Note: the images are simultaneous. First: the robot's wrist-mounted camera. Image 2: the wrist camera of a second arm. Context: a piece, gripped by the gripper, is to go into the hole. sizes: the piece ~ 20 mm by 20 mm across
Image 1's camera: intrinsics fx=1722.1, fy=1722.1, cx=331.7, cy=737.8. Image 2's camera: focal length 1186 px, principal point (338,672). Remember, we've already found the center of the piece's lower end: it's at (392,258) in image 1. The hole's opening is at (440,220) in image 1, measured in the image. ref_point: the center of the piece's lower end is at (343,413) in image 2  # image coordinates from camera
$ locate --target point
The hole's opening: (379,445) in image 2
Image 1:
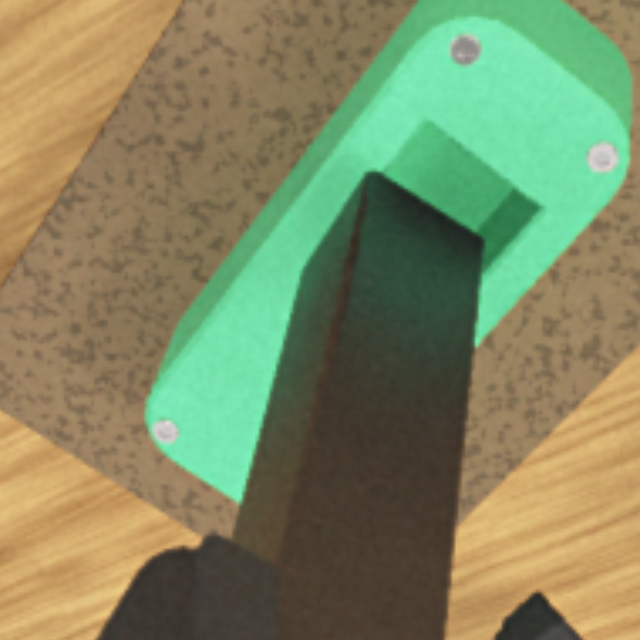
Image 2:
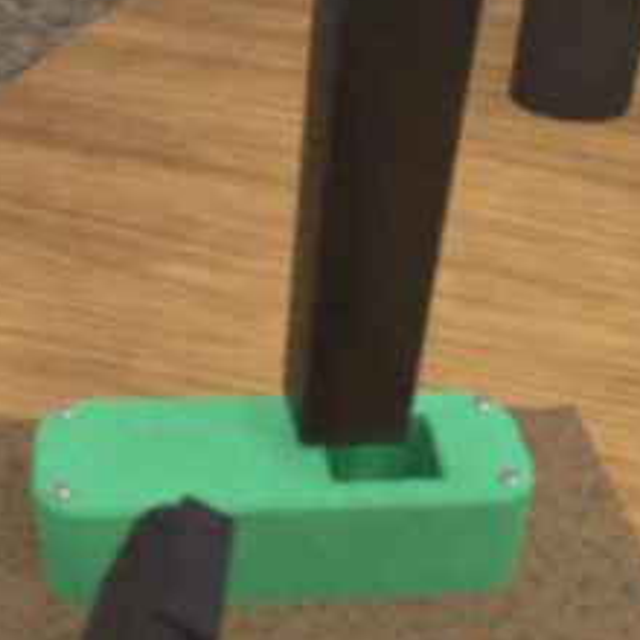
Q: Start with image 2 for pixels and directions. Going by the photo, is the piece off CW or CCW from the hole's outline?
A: It's off 4° CCW.
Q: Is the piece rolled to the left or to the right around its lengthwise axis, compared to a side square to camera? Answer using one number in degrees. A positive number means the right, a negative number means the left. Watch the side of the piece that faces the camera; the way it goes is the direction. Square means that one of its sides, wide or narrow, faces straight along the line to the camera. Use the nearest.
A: 16
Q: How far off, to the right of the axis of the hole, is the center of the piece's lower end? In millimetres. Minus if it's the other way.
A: -7.1
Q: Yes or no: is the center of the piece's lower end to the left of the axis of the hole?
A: yes
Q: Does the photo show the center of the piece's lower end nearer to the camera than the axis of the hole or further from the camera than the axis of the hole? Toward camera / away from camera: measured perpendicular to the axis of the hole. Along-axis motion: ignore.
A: further
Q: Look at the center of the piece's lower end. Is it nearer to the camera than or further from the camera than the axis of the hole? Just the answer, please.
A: further
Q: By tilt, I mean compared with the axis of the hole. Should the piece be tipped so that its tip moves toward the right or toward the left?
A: Its tip should move toward the right.
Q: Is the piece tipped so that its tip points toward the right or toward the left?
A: Its tip points toward the left.
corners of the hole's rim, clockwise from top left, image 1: (426,123), (541,211), (452,310), (341,230)
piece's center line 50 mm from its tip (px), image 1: (357,449)
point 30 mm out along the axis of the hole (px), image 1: (417,329)
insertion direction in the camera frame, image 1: [0.14, -0.69, 0.71]
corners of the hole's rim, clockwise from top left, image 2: (318,415), (424,412), (445,476), (331,480)
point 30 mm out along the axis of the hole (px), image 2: (395,294)
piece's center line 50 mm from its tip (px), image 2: (378,134)
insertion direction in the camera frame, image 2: [-0.06, 0.70, 0.71]
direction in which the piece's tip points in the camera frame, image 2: [-0.10, 0.70, 0.71]
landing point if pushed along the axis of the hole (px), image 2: (341,436)
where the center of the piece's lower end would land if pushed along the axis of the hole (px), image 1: (396,241)
